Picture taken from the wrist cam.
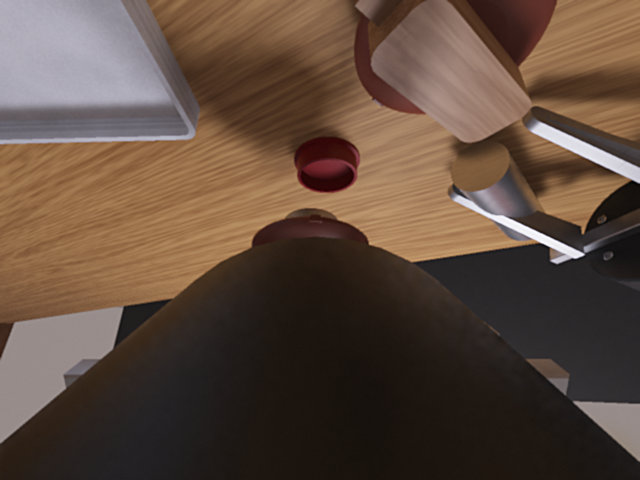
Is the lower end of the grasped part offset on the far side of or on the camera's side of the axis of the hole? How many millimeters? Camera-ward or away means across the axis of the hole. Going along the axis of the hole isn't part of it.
Camera's side, 0.4 mm
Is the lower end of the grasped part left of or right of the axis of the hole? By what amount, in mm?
Left, 8.7 mm
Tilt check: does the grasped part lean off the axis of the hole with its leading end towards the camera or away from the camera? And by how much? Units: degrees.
Away, 5°
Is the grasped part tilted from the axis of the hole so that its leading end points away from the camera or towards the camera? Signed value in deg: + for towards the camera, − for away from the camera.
-5
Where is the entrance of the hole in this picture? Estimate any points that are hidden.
(327, 177)
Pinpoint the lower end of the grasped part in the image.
(311, 222)
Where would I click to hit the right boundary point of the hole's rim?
(354, 177)
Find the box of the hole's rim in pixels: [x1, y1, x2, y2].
[300, 160, 354, 191]
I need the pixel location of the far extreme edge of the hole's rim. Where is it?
(326, 191)
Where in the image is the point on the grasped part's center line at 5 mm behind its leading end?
(310, 231)
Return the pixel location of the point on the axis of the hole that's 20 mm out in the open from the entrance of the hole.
(327, 208)
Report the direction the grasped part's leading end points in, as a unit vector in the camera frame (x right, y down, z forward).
[0.00, -0.89, 0.46]
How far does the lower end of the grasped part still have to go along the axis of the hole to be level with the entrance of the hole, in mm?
28.4 mm
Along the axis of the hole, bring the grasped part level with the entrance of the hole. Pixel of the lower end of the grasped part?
(311, 176)
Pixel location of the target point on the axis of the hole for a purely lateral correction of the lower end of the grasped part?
(327, 223)
